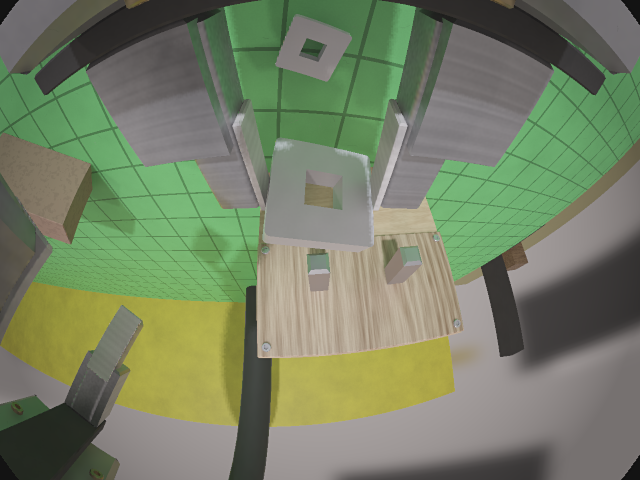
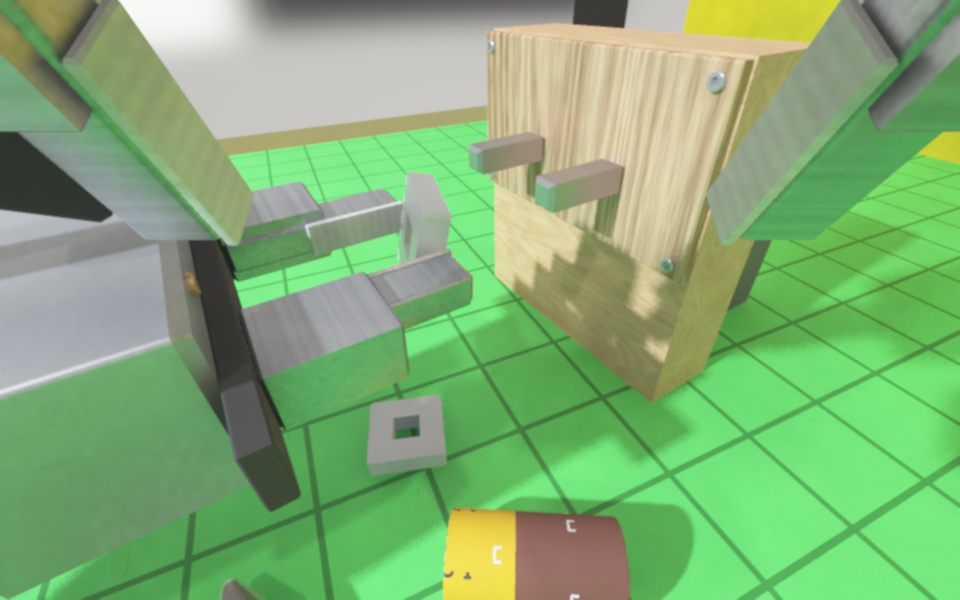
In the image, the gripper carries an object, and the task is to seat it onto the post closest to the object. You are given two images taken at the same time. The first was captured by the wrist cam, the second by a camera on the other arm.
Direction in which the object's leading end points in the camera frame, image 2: [0.94, 0.01, 0.33]
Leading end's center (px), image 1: [316, 200]
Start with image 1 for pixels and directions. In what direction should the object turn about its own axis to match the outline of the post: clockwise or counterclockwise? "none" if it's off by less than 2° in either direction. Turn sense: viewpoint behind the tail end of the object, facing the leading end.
Counterclockwise
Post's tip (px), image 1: [318, 262]
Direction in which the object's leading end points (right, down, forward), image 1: [-0.29, 0.24, 0.93]
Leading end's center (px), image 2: [433, 238]
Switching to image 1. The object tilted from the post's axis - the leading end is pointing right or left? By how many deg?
Left, 17°
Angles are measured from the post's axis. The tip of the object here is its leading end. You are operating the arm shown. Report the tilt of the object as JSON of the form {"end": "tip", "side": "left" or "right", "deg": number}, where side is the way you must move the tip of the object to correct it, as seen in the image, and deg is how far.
{"end": "tip", "side": "right", "deg": 17}
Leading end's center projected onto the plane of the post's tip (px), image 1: [317, 254]
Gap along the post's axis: 41.3 mm
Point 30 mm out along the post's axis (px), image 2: [465, 217]
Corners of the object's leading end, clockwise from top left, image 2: [432, 172], [452, 215], [435, 306], [420, 254]
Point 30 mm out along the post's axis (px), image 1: [317, 229]
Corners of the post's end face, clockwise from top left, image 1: [310, 255], [325, 254], [326, 268], [311, 269]
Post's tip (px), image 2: [541, 195]
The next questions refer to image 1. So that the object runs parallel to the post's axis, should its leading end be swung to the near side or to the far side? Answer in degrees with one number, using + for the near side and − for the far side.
13
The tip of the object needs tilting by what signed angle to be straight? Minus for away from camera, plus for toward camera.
+13°
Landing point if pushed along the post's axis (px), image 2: [540, 206]
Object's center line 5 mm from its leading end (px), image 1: [321, 193]
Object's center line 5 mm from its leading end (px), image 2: [417, 237]
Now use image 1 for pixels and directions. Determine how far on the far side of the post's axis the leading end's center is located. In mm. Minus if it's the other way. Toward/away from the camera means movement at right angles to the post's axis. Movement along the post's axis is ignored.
3.8
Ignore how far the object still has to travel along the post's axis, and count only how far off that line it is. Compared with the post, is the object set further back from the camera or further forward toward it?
Further back
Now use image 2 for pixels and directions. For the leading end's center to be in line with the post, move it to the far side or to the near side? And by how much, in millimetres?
Near side, 1.8 mm
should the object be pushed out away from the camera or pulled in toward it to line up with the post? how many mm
pulled in toward the camera, 1.8 mm
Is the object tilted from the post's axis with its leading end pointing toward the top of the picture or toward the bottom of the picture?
Down
